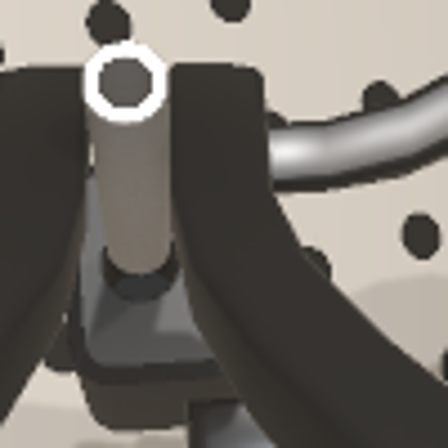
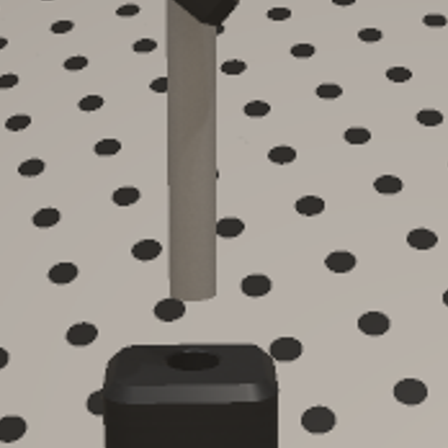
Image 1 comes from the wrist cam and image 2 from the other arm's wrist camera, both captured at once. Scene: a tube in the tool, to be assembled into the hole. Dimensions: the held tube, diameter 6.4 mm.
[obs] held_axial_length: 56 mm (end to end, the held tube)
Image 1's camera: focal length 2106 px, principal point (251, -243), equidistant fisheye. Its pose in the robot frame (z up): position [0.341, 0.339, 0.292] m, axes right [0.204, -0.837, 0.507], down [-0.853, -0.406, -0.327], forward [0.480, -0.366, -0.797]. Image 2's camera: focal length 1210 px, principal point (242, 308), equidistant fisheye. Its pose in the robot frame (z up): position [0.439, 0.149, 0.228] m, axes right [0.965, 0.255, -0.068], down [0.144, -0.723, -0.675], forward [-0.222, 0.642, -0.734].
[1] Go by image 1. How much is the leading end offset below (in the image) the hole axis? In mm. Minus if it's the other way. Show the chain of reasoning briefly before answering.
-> Leading end at (138, 242), hole at (140, 263)
Gap along the axis ≈ 9.7 mm
Pushed straight in, it lands at (140, 261)
Its miss has a component of 1.5 px up in the image
Scale that way ≈ 9.43 px/mm
Offset = 1.5 / 9.43 = 0.2 mm
So: -0.2
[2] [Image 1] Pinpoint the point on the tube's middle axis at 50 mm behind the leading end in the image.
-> (127, 104)
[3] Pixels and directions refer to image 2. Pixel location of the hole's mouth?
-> (193, 359)
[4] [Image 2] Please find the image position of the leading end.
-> (193, 293)
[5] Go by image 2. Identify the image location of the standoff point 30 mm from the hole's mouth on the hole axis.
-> (189, 147)
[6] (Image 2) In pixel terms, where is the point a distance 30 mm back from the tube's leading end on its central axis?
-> (191, 75)
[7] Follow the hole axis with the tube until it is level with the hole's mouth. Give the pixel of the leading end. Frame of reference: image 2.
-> (194, 359)
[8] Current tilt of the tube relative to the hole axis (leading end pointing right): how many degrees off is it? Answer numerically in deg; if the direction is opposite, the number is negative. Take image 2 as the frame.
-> -1
